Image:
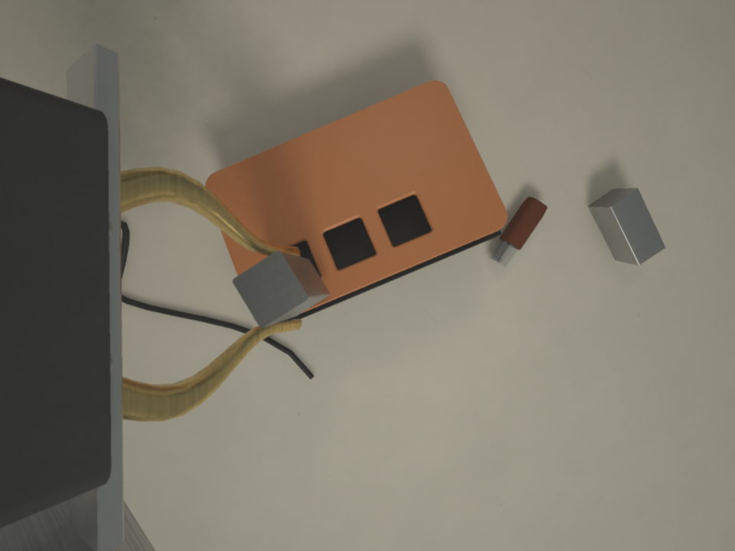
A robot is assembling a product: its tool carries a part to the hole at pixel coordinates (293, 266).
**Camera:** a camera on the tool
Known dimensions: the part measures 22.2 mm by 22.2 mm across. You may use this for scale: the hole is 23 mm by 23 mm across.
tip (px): (301, 287)
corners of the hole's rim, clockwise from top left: (266, 255), (305, 238), (321, 277), (281, 294)
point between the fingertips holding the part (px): (298, 288)
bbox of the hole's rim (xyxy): [266, 238, 321, 294]
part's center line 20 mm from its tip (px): (290, 288)
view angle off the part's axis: 14°
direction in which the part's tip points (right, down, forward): [0.07, 0.02, 1.00]
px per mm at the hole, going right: 1.8
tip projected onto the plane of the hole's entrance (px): (304, 288)

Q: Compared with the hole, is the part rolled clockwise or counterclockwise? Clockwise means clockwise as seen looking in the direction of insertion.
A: counterclockwise

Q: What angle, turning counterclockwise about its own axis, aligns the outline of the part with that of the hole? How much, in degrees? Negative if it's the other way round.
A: -9

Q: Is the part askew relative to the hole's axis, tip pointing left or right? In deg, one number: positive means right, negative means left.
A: +1

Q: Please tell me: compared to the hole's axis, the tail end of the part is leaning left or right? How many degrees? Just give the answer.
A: 1° left

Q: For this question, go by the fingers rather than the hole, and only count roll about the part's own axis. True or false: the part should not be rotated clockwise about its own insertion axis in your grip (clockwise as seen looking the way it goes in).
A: False

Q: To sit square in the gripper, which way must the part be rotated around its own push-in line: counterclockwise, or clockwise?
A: It must be rotated clockwise, by 31 degrees.

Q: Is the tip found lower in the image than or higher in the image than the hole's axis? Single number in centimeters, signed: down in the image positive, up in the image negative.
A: +1.2

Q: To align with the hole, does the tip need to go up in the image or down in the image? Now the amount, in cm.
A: 1.2 cm up

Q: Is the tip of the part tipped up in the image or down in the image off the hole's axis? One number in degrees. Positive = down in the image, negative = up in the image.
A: -4

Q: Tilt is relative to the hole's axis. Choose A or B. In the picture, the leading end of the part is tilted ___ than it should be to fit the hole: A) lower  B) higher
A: B
